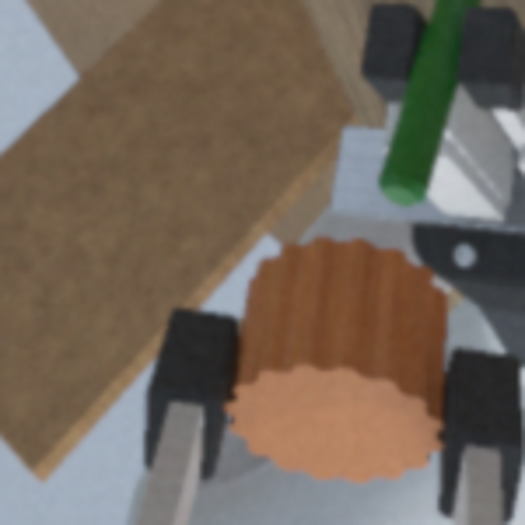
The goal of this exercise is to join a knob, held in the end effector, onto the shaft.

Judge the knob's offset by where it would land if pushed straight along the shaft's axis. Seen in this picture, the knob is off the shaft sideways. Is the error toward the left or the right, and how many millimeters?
Toward the left, 2.9 mm
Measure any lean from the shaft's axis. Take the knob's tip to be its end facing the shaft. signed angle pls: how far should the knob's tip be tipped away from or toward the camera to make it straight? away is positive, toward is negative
-10°
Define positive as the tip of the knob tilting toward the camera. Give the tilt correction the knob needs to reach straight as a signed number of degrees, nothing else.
10
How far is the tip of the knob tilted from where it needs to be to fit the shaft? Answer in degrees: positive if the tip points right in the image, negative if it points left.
-9°
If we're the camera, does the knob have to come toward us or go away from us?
away from us
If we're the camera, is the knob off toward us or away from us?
toward us
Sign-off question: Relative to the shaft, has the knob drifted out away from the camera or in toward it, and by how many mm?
In toward the camera, 12.0 mm
